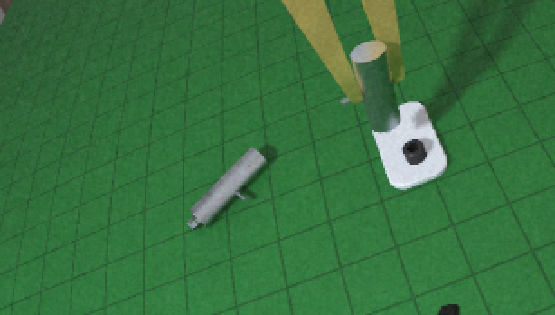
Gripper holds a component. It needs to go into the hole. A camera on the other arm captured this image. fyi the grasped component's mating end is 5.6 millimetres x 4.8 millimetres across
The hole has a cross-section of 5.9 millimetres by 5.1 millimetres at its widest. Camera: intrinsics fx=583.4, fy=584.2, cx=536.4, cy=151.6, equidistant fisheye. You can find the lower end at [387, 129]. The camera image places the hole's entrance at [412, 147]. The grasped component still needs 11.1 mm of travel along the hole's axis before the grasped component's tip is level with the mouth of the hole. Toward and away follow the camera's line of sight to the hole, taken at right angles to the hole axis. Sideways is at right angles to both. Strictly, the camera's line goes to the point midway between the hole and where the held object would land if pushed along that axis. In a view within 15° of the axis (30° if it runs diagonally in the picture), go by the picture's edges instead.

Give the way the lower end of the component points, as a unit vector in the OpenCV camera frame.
[-0.06, 0.55, 0.83]
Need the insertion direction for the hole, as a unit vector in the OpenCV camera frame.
[0.07, 0.63, 0.77]
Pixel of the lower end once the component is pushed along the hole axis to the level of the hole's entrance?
[393, 145]
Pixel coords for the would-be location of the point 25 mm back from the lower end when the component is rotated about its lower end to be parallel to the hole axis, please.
[371, 89]
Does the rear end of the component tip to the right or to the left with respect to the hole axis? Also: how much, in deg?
4° right
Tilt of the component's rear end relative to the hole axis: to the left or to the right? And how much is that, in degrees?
4° right
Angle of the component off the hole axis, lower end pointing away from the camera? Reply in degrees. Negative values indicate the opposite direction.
8
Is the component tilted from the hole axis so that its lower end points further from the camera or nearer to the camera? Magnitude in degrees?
8° further
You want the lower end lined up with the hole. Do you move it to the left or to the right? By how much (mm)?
8 mm right
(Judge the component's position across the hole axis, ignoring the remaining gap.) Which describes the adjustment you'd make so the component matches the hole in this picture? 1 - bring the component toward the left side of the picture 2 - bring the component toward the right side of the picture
2
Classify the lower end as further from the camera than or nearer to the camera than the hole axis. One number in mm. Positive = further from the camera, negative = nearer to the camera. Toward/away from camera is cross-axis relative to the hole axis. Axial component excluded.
5
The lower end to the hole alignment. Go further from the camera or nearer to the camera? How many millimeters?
5 mm nearer
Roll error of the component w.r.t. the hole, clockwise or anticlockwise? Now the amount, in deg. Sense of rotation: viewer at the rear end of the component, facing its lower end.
Unclear from this view: somewhere between 21° clockwise and 26° anticlockwise. A closer look or another angle would help.
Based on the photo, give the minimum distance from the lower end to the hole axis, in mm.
9
